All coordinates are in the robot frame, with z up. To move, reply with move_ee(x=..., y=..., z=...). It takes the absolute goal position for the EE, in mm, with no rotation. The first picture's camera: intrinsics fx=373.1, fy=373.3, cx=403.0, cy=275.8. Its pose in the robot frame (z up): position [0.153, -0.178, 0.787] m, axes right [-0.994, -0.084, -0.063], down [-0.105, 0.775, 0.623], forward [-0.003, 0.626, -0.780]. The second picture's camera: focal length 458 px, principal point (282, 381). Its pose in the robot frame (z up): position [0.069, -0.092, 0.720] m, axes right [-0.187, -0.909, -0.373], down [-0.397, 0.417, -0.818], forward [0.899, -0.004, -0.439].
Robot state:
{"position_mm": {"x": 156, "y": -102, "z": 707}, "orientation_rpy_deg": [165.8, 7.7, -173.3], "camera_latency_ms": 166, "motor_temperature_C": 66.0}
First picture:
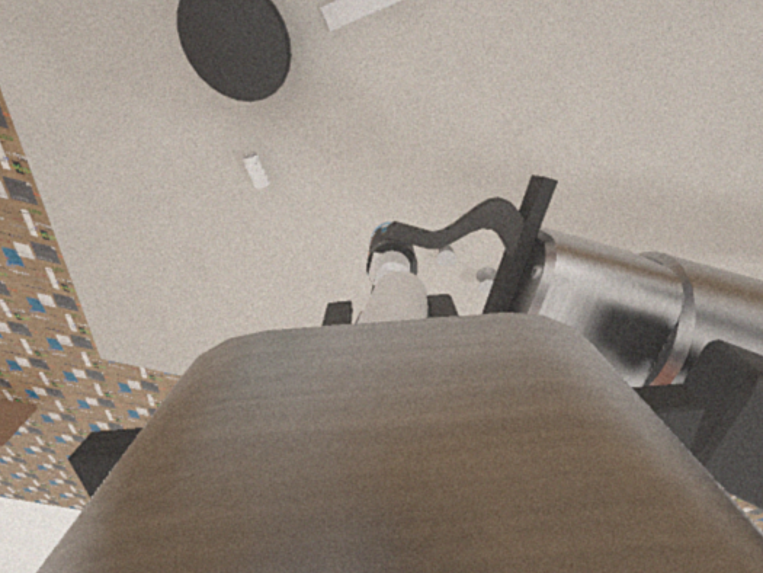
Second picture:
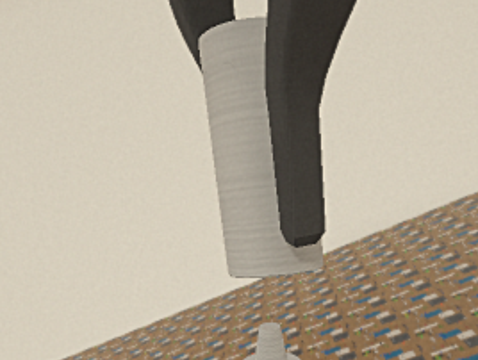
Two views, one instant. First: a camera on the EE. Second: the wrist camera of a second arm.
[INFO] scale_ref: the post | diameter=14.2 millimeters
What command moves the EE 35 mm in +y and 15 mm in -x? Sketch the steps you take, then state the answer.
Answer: Now at {"x": 156, "y": -102, "z": 707}
Move by {"x": -15, "y": 35, "z": 0}
x: 156 - 15 = 141
y: -102 + 35 = -67
z: 707 + 0 = 707
So: move_ee(x=141, y=-67, z=707)
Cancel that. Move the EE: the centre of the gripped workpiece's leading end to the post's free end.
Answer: move_ee(x=159, y=-97, z=697)
